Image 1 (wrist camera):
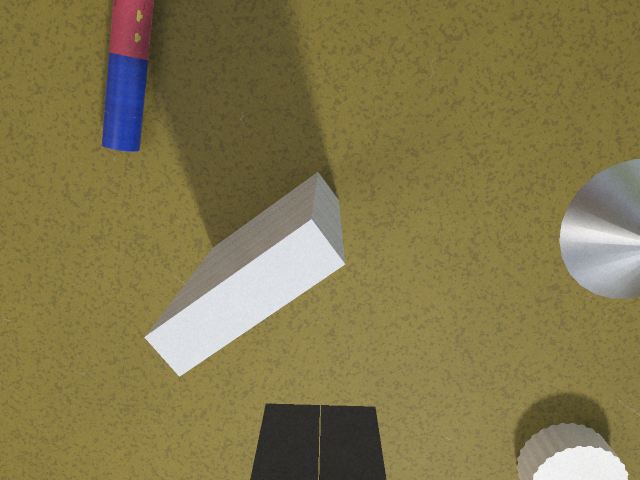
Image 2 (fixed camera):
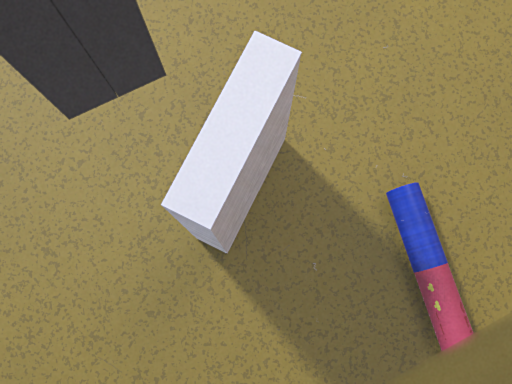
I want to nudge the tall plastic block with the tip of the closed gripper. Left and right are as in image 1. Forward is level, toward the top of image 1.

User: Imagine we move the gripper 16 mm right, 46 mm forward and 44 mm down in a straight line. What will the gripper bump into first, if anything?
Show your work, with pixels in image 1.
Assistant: Path of the gripper's tip: (319, 433) to (381, 179)
Height above the table: 151 mm to 107 mm
Nothing is in the way.
Answer: Nothing
